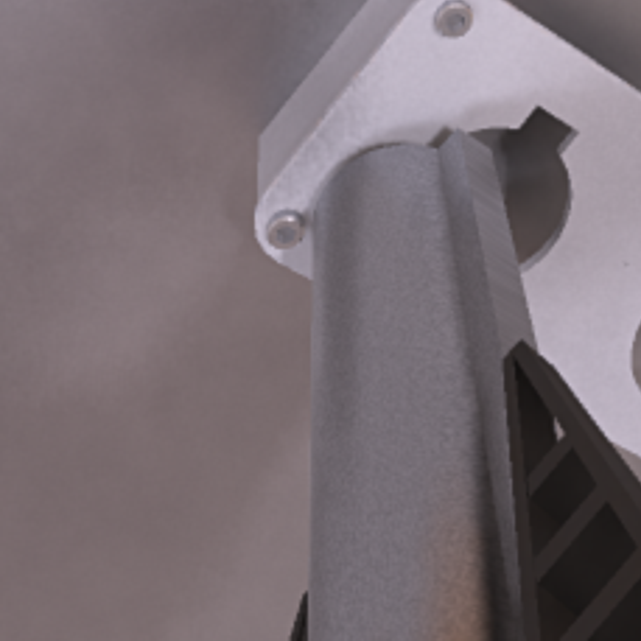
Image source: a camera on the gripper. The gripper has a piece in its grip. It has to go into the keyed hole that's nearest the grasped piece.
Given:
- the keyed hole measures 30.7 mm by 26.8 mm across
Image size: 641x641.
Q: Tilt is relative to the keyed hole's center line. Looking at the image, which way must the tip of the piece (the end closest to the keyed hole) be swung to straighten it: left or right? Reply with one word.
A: left

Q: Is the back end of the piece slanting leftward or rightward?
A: It slants leftward.

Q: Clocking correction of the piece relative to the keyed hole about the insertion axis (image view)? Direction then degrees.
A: CCW 2 deg

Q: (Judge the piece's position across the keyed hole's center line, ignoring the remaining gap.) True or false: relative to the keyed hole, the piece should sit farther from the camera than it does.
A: True

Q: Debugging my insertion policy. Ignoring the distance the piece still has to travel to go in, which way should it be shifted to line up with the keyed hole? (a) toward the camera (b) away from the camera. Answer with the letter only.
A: b

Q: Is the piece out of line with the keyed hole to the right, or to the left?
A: left

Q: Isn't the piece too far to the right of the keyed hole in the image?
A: No

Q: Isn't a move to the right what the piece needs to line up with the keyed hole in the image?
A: Yes

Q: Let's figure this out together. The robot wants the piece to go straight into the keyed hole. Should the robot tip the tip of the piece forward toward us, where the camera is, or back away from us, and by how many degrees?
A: Back away from us, 4 degrees.

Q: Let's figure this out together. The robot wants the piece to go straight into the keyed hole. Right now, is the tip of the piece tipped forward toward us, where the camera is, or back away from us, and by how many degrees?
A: Forward toward us, 4 degrees.
